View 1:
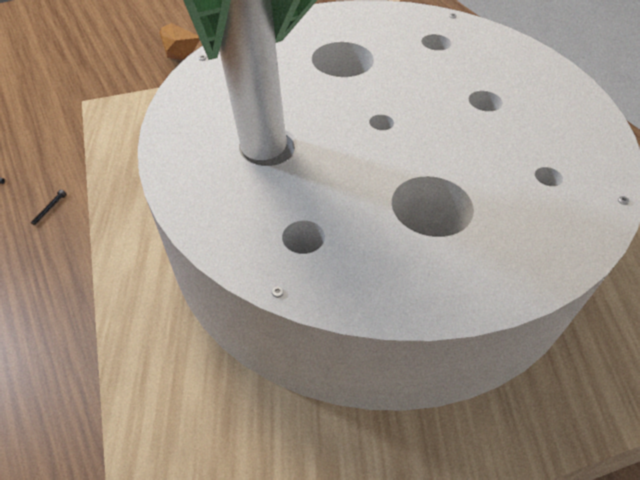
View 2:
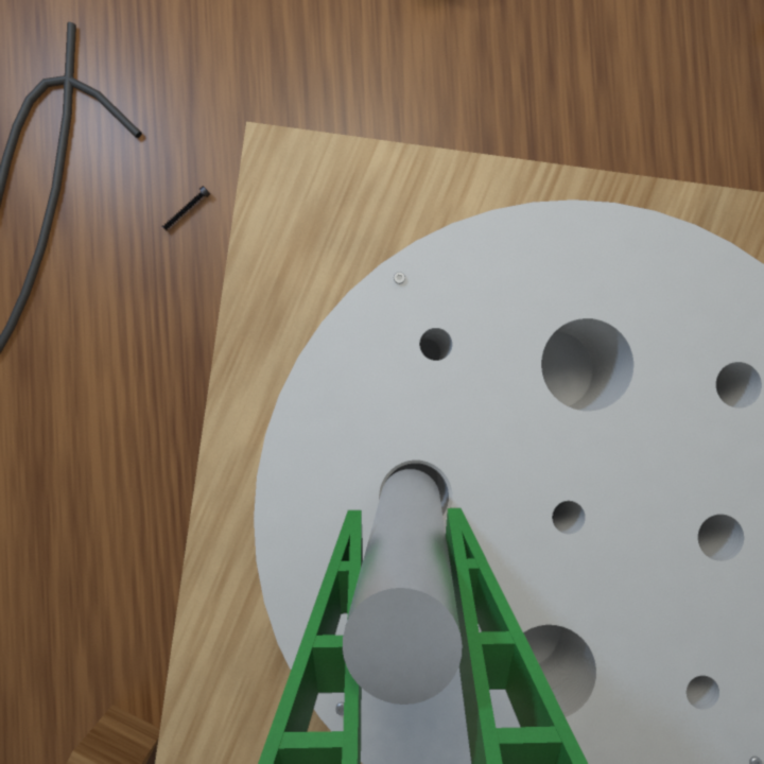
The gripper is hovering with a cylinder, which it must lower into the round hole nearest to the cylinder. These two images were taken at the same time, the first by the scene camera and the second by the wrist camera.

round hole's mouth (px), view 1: (268, 145)
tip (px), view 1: (263, 142)
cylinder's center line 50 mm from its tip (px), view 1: (246, 41)
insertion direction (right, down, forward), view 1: [-0.01, 0.62, 0.79]
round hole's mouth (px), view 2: (415, 497)
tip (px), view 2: (410, 498)
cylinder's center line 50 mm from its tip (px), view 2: (407, 547)
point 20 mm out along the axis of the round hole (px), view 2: (420, 508)
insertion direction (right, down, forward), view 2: [-0.01, 0.03, 1.00]
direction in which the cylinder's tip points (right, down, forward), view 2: [0.06, -0.05, 1.00]
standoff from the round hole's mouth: 0.26 cm
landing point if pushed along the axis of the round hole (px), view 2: (409, 497)
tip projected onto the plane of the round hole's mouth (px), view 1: (263, 147)

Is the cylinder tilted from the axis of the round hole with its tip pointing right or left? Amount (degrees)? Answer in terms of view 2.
right, 4°

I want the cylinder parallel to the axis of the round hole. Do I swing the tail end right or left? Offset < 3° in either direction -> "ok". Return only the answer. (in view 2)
right

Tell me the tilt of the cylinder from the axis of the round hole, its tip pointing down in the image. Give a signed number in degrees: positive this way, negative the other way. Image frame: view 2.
-4

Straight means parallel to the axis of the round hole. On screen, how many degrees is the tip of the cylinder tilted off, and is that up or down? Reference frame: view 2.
4°, up

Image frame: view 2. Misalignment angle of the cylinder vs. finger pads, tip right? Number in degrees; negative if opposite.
4
